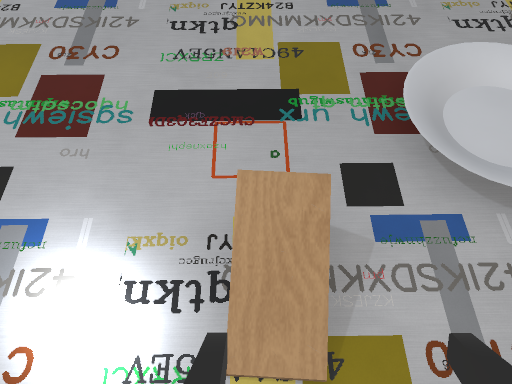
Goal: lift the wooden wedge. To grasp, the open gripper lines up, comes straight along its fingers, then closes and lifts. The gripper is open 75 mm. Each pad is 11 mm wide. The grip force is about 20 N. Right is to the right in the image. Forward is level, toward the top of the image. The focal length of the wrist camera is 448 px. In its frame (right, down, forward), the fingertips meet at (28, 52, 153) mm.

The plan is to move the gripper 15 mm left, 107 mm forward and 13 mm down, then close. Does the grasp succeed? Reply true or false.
false

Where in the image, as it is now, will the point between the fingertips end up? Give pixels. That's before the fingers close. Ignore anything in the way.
(281, 141)
